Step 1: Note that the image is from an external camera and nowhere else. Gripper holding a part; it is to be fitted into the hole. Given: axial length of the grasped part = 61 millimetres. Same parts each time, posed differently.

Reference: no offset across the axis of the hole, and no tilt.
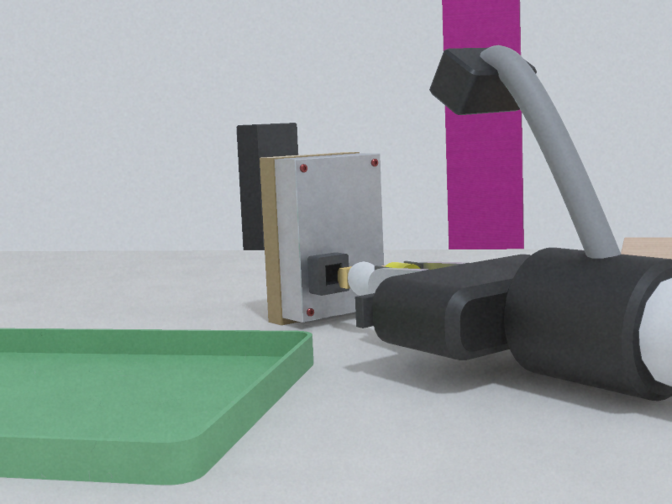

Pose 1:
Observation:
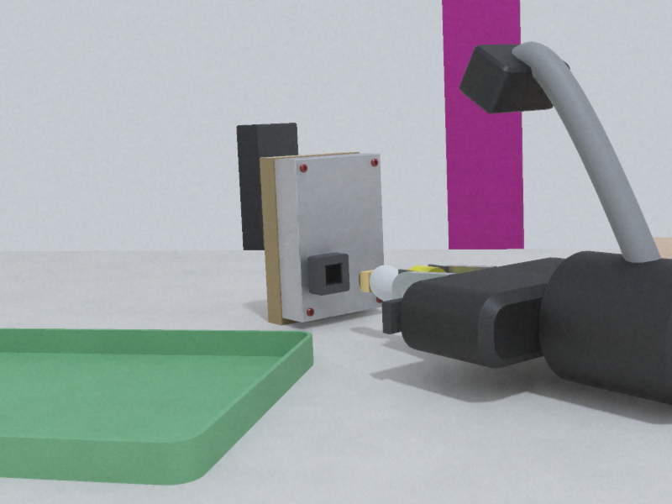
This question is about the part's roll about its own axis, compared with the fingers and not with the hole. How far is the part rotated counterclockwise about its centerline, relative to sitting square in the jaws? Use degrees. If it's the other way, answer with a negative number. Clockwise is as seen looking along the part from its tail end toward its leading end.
0

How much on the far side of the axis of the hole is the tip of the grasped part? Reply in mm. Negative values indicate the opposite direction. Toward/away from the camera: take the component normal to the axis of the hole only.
+0.1

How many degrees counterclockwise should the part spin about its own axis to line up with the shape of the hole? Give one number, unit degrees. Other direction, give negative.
0
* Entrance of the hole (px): [334, 274]
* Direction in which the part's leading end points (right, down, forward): [-0.61, -0.08, 0.79]

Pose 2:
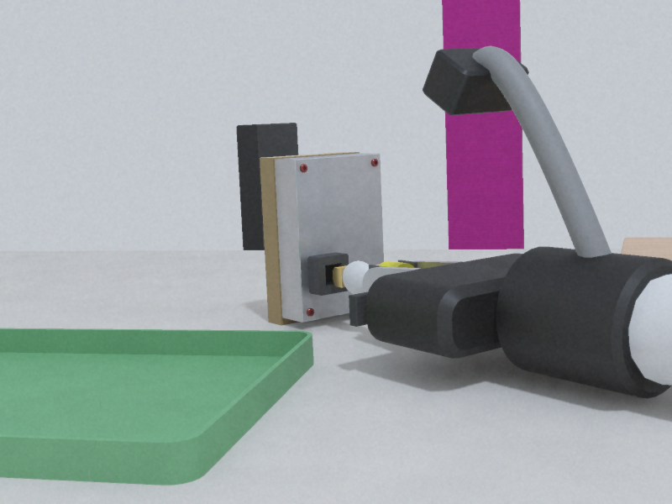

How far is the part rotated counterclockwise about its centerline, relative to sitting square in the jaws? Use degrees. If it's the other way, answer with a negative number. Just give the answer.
0

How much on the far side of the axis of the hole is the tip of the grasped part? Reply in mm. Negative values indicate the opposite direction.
0.0

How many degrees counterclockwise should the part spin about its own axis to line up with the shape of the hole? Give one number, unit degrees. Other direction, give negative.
0
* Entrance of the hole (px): [334, 274]
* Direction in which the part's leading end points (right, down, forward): [-0.61, -0.08, 0.79]

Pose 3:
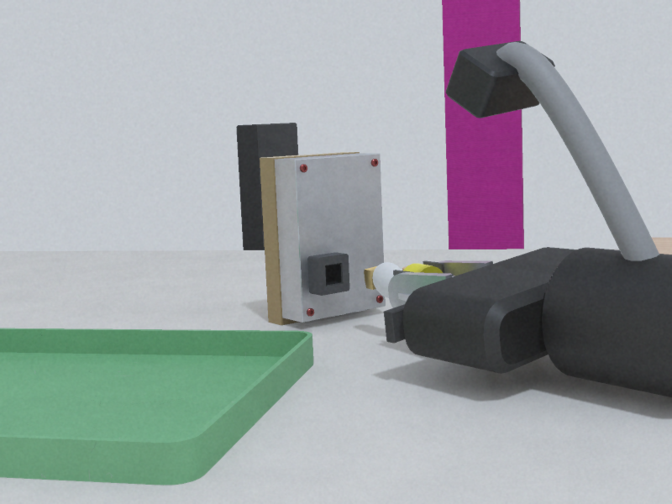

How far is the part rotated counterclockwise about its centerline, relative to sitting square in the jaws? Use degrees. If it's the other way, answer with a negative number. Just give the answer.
0

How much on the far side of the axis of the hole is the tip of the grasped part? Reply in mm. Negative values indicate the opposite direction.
+6.0

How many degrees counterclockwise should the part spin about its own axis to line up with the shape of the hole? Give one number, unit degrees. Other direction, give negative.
-5
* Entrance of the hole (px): [334, 274]
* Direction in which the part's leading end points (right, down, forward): [-0.51, -0.10, 0.85]

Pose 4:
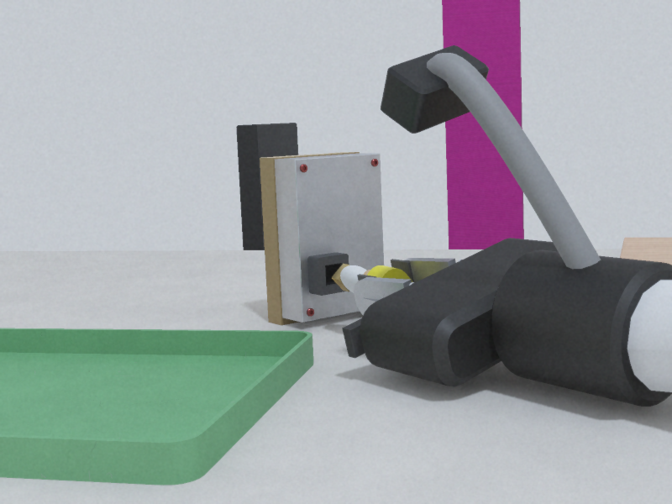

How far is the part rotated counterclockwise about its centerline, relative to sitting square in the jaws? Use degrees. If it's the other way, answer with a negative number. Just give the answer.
+29

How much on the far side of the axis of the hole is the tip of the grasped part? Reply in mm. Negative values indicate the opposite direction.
-4.1
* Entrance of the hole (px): [334, 274]
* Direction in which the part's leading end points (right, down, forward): [-0.51, -0.10, 0.85]

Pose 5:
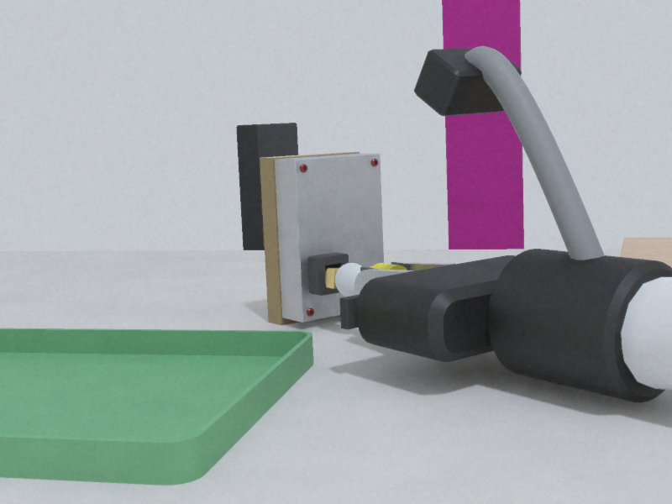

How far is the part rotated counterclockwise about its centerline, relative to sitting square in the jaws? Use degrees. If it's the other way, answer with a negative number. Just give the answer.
-7

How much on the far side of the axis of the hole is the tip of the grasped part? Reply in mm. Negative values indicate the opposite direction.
-6.2

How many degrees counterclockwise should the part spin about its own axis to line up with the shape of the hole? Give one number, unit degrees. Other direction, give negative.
+7
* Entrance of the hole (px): [334, 274]
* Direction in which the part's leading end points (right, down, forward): [-0.61, -0.08, 0.79]

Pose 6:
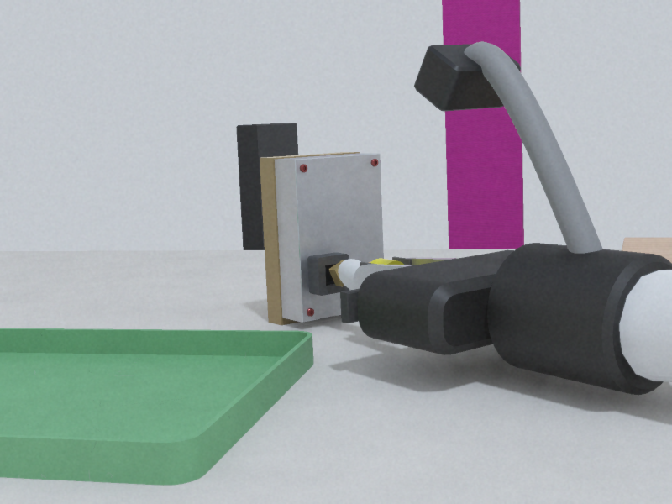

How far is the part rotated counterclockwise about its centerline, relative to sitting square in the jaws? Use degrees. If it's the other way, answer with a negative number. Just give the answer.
+24

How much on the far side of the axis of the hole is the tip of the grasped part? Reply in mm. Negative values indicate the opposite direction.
-1.1

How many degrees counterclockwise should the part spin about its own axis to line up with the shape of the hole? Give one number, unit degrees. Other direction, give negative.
-24
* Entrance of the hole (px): [334, 274]
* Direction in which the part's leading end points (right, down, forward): [-0.56, -0.08, 0.83]

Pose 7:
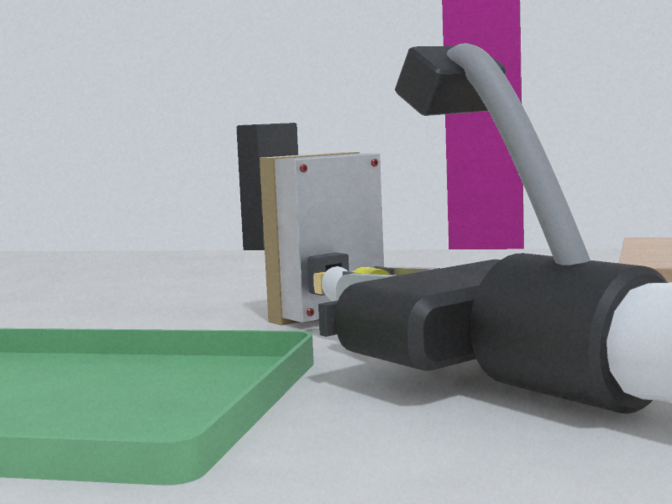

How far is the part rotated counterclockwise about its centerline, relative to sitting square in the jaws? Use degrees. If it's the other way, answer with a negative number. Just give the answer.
0

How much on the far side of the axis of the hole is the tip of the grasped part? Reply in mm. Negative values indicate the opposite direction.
-18.6

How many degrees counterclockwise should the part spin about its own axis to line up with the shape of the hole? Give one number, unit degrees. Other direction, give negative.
0
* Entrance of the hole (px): [334, 274]
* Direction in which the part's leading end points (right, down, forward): [-0.54, -0.08, 0.84]
